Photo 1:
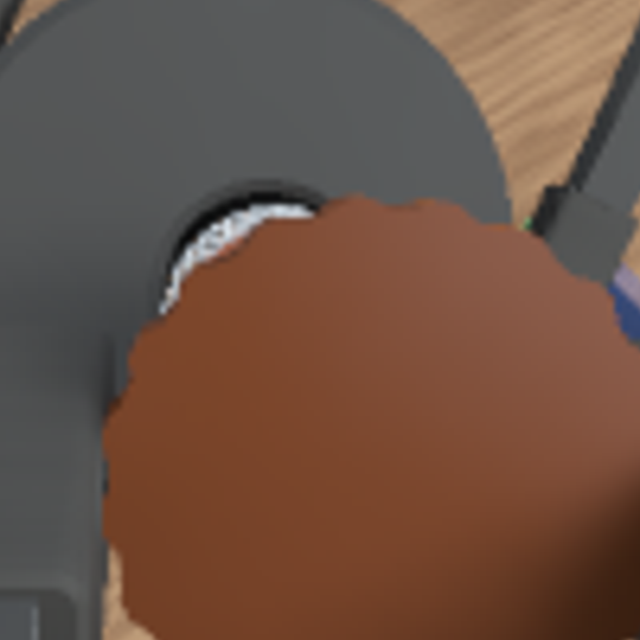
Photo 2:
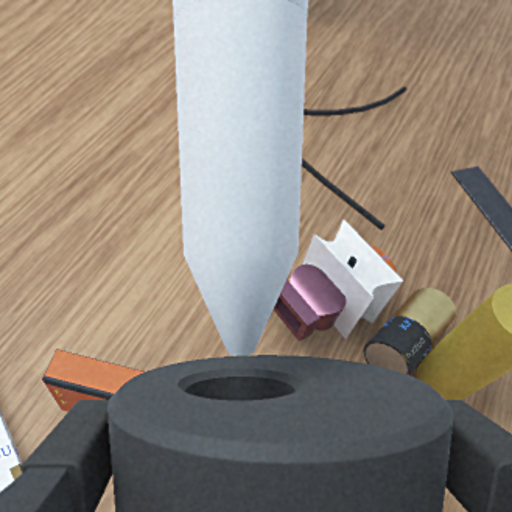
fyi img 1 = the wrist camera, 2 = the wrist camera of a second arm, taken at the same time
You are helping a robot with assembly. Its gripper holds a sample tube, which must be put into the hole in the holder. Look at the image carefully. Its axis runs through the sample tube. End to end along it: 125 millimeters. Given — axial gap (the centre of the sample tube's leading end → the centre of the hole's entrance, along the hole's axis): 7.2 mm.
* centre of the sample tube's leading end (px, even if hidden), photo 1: (265, 302)
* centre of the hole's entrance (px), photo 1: (264, 295)
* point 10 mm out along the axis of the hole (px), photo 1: (265, 308)
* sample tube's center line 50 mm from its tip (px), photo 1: (292, 343)
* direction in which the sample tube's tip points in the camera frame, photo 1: [-0.01, -0.05, 1.00]
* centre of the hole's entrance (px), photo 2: (240, 382)
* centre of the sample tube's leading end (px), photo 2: (240, 352)
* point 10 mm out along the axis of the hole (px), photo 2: (239, 339)
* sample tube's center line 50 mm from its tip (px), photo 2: (240, 99)
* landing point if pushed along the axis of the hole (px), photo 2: (240, 382)
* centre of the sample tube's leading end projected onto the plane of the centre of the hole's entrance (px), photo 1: (264, 293)
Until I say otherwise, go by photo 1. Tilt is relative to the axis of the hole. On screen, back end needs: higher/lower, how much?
Lower, 4°
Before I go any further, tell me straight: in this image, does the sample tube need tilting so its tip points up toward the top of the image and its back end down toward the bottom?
Yes
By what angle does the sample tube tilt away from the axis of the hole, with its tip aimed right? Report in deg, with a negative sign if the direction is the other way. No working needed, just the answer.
-2
